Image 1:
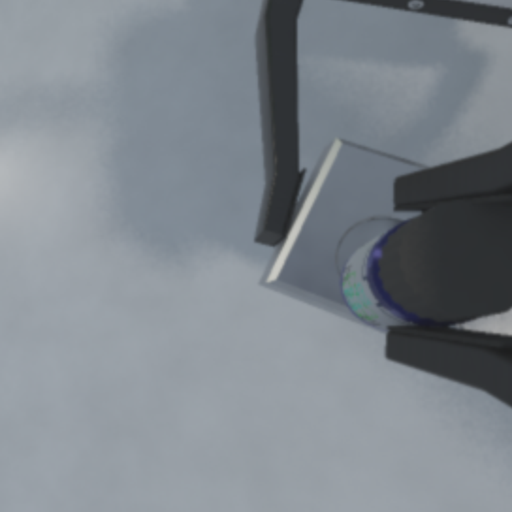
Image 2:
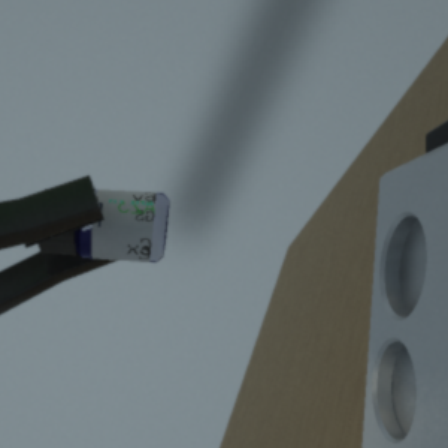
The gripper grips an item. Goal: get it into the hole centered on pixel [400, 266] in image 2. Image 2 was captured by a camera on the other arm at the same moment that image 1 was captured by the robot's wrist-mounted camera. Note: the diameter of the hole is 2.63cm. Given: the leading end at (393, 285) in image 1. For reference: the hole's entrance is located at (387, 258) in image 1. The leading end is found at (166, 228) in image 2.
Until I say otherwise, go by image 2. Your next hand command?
Tilt the item's back end 5° down in the image and 3° farther from the camera, pivoting on its leading end. Move the item 11.8 mm down in the image and 18.6 mm closer to the camera. Then guide it straight in.
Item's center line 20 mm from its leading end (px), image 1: (426, 273)
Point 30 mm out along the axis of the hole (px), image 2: (278, 267)
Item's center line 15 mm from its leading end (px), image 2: (119, 225)
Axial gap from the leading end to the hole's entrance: 60.7 mm
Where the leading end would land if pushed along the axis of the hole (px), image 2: (377, 224)
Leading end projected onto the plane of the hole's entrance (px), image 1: (318, 294)
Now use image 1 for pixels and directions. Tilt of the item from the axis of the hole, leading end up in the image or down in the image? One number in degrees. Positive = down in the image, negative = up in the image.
5
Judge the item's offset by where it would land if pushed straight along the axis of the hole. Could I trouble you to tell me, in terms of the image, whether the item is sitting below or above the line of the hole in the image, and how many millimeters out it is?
Below, 7.5 mm
